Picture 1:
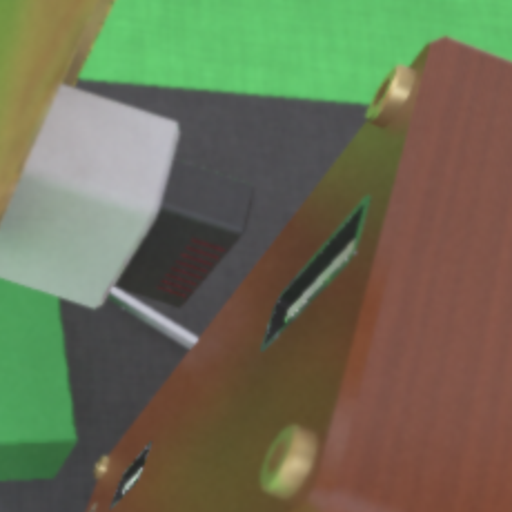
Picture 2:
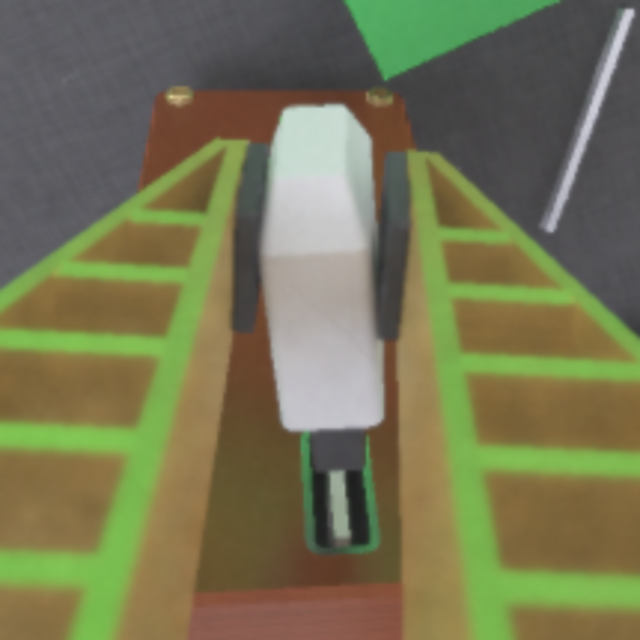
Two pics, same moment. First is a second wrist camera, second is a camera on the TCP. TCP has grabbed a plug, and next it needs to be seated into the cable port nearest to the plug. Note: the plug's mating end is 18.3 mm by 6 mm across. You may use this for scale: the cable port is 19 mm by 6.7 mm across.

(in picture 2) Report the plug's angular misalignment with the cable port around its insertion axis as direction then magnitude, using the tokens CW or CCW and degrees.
CW 5.1

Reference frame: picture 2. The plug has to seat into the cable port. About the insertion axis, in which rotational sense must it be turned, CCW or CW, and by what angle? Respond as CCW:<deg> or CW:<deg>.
CCW:5.1

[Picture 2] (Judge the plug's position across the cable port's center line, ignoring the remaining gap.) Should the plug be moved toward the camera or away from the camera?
toward the camera

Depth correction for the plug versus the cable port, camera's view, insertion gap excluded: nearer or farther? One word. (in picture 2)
nearer

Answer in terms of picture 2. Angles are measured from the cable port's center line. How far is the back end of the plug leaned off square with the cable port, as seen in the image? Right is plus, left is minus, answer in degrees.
-6.3°

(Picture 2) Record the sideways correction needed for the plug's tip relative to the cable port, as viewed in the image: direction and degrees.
Left, 6.3°

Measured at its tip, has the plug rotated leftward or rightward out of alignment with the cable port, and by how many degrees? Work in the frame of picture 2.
Rightward, 6.3°

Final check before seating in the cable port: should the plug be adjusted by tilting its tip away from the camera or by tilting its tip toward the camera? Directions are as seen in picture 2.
It should be adjusted by tilting its tip 2.5° toward the camera.

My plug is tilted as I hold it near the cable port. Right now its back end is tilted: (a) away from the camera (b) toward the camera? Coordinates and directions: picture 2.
b
